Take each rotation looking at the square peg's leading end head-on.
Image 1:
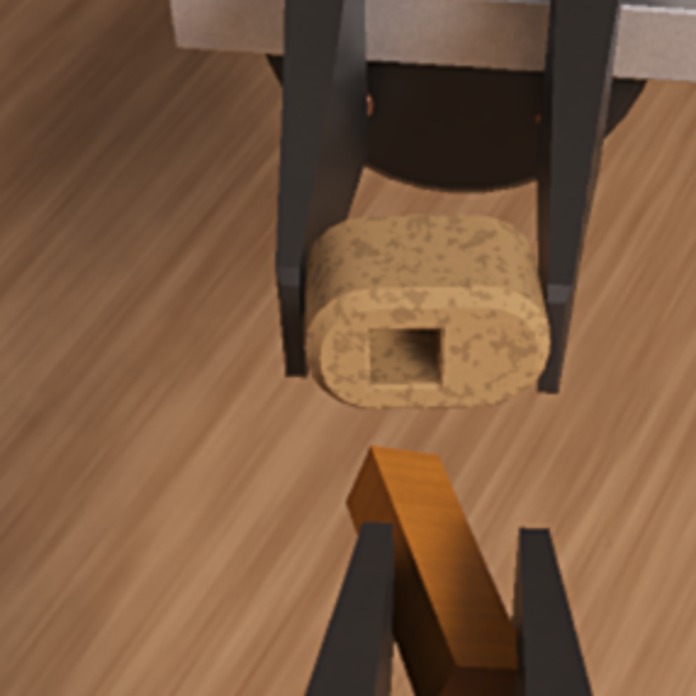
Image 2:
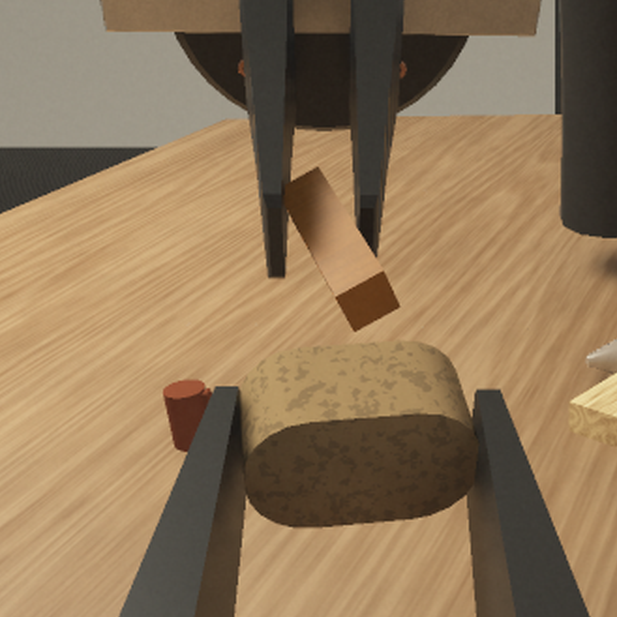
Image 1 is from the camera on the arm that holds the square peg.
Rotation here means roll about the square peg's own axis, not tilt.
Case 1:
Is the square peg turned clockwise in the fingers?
no
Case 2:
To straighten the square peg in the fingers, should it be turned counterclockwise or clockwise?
clockwise
